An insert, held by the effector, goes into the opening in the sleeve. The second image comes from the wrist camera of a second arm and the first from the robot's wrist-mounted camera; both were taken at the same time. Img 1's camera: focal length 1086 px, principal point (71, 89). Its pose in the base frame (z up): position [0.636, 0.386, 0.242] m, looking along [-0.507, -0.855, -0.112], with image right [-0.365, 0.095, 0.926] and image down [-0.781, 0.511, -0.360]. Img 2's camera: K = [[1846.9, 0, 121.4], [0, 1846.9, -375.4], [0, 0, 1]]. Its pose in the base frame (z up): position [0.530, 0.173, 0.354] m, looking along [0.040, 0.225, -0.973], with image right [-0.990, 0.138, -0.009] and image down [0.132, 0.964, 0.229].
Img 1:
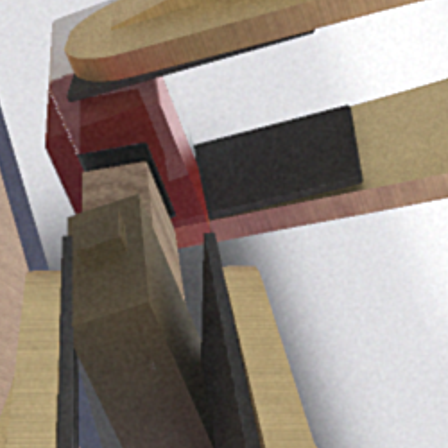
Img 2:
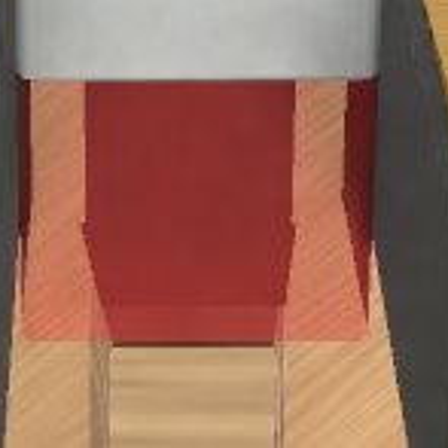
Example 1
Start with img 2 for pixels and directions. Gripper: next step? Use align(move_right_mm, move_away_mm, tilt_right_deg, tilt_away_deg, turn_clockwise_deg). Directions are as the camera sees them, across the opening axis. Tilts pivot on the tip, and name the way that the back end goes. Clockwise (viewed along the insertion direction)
align(-0.1, 0.0, 0, 0, 0)
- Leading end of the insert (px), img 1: (130, 204)
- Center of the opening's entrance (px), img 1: (129, 190)
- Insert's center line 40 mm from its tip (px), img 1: (144, 382)
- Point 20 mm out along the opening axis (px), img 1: (135, 264)
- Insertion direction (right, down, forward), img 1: [0.01, -0.42, 0.91]
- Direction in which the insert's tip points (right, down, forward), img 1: [0.01, -0.42, 0.91]
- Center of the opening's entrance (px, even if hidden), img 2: (190, 263)
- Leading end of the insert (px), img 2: (191, 309)
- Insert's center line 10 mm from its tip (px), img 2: (189, 416)
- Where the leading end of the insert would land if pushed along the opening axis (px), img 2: (191, 263)
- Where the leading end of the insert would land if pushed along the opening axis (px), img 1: (129, 190)

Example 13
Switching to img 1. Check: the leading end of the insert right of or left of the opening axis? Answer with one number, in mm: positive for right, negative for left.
0.0
